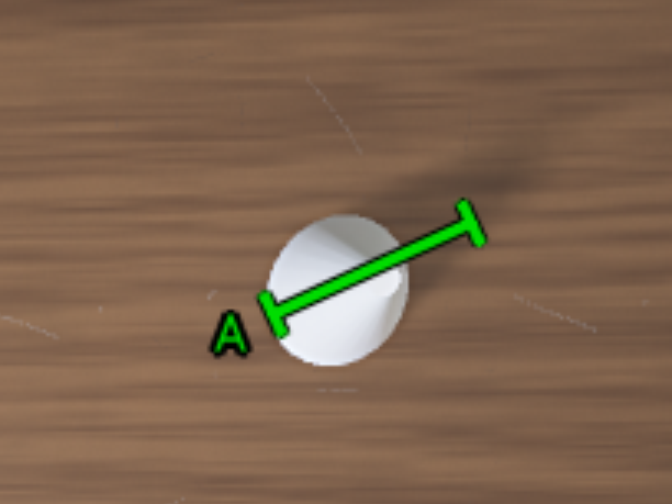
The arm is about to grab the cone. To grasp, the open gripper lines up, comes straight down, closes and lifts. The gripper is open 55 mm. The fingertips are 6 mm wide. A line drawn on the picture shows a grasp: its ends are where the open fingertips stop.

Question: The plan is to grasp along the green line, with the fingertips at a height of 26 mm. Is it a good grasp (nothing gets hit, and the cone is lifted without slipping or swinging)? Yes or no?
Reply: Yes
